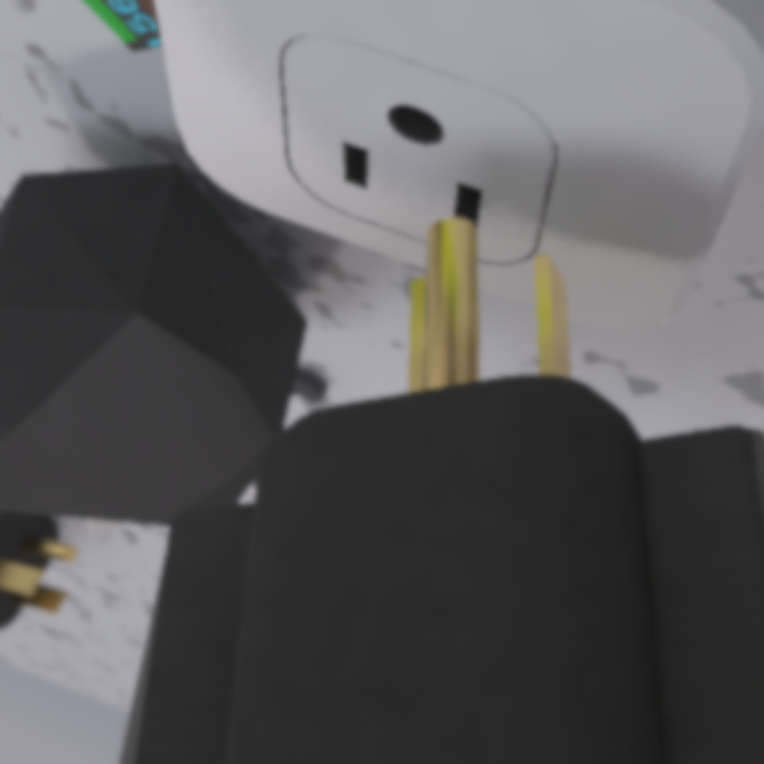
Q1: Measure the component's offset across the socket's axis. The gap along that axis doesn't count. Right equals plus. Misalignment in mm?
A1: 9.5 mm

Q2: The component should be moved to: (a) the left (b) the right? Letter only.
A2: a

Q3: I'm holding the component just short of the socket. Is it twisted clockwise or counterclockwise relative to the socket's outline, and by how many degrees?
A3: Counterclockwise, 22 degrees.

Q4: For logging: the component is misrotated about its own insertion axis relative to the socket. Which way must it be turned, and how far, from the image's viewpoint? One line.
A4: clockwise 22 degrees

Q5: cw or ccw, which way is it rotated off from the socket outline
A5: ccw

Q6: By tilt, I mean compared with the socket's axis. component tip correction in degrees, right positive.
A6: 21

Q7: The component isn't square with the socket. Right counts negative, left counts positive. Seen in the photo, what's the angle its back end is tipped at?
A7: -21°

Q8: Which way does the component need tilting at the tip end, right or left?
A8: Right
